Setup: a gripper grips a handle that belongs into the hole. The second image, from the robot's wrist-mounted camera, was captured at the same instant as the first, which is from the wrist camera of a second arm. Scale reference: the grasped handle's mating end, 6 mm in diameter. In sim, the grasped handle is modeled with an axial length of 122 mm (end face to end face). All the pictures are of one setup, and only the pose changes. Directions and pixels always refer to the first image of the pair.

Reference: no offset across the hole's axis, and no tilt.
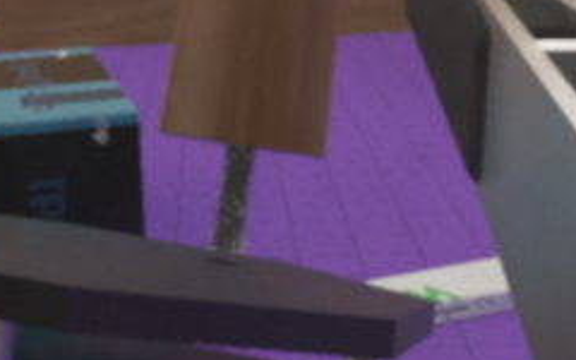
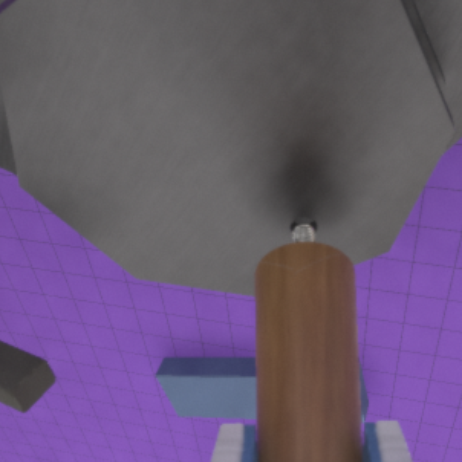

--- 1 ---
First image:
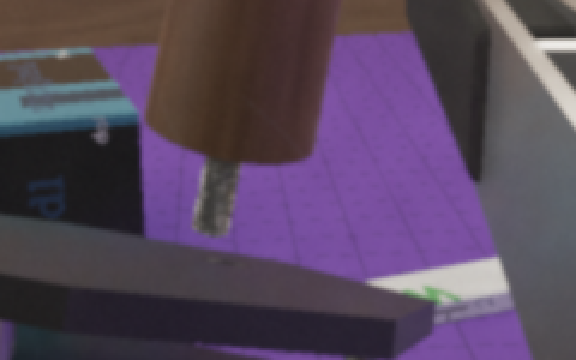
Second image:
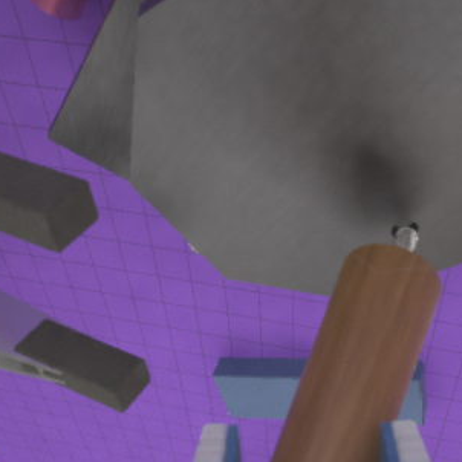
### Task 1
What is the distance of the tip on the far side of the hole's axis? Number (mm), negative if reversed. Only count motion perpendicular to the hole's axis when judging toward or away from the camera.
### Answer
0
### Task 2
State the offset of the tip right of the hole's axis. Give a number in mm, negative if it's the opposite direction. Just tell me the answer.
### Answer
-3
